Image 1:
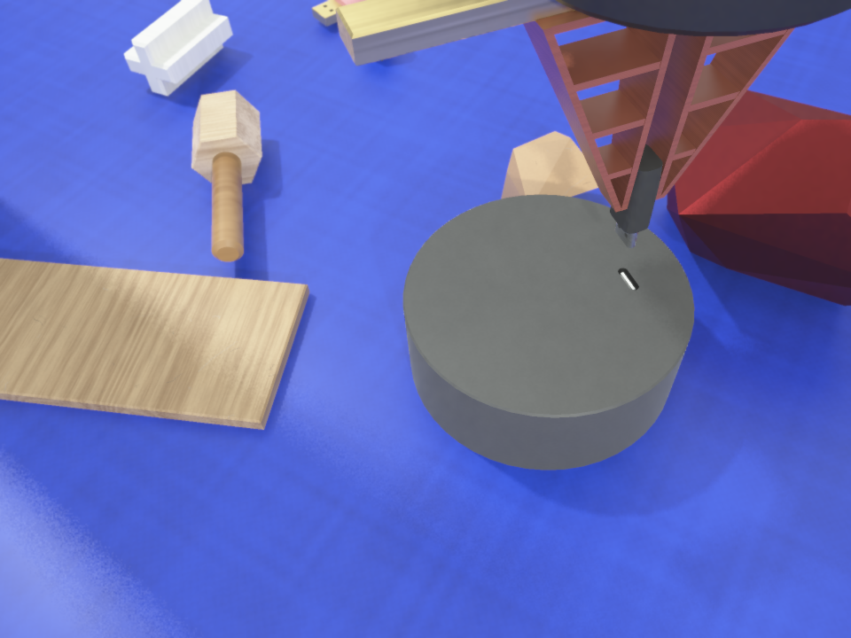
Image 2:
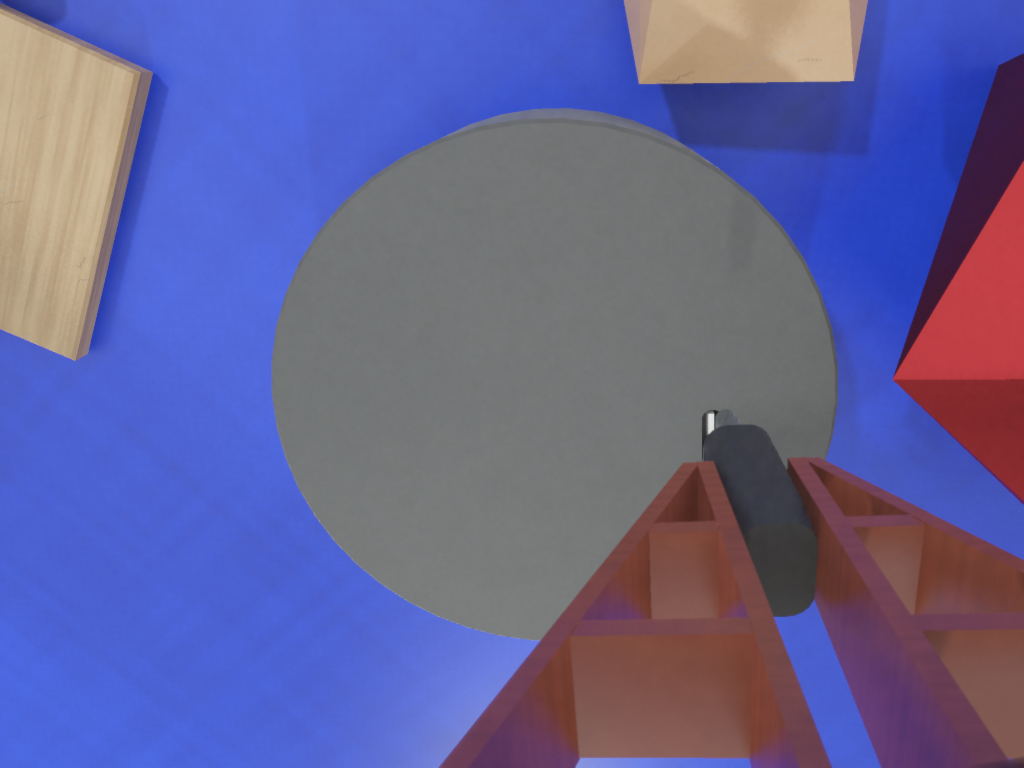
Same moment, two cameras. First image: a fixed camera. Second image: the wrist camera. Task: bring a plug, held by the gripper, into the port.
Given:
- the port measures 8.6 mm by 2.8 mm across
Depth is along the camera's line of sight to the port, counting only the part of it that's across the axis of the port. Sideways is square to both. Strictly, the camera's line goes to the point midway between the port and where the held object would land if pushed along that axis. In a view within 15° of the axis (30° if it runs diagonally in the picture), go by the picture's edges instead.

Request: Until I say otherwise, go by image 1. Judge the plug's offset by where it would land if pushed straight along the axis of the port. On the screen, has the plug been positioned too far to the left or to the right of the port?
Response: It has been positioned too far to the left.

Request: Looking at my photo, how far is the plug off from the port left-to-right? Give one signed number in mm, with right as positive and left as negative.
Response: -3.4 mm

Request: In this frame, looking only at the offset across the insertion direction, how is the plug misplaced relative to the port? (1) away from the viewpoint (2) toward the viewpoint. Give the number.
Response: 1

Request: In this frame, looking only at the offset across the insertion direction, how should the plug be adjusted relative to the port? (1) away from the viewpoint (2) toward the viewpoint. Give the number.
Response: 2
